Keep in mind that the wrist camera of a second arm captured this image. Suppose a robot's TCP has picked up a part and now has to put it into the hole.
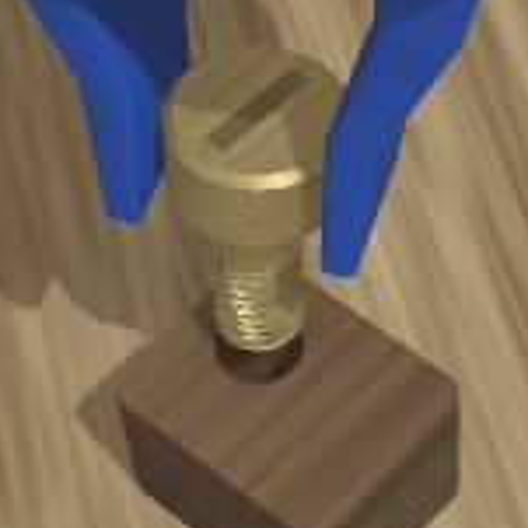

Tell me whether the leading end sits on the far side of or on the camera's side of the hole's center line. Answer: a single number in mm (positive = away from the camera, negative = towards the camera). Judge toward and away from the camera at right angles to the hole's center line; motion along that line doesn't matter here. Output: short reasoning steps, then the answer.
Leading end at (258,317), hole at (259,346)
Gap along the axis ≈ 4.9 mm
Pushed straight in, it lands at (261,338)
Its miss has a component of 7.4 px away from the camera
Scale that way ≈ 5.9 px/mm
Offset = 7.4 / 5.9 = 1.3 mm
Answer: +1.3
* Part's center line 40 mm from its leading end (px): (257,119)
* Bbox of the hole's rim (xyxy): [214, 310, 304, 383]
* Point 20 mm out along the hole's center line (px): (246,256)
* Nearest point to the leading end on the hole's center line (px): (256,325)
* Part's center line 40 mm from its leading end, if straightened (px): (231,119)
